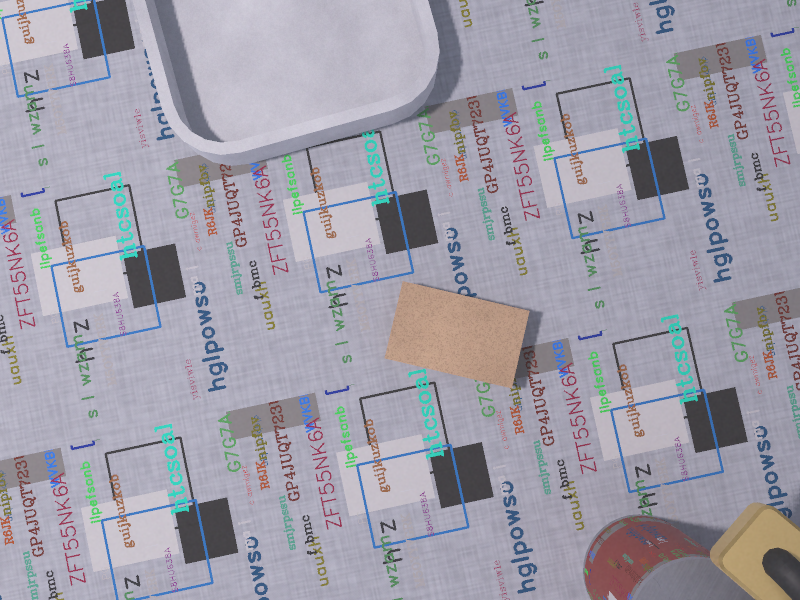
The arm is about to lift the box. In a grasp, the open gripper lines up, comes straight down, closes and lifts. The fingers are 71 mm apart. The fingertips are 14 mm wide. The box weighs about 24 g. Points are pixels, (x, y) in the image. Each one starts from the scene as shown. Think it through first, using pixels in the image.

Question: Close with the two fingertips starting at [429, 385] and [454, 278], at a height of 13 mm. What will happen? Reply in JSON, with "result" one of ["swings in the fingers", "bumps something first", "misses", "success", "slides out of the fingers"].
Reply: Way in: clear.
The fingers overlap it by 10 mm from their tips.
Width at the pads: 49 mm
Once gripped, the pads press on it head-on.
Weight: about 24 g
Center of mass: [455, 334], 9 mm horizontally from the middle of where it's gripped
The pads can hold that.
Answer: {"result": "success"}

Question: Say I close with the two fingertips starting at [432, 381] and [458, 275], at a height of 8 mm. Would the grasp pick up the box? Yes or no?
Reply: Way in: clear.
The fingers overlap it by 15 mm from their tips.
Width at the pads: 49 mm
Once gripped, the pads press on it head-on.
Weight: about 24 g
Center of mass: [455, 334], 8 mm horizontally from the middle of where it's gripped
The pads can hold that.
Answer: Yes

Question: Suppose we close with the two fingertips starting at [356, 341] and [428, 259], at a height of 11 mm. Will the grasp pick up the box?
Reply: Way in: clear.
The fingers overlap it by 12 mm from their tips.
They meet a corner or a slope.
That's too steep for friction to hold.
Answer: No.
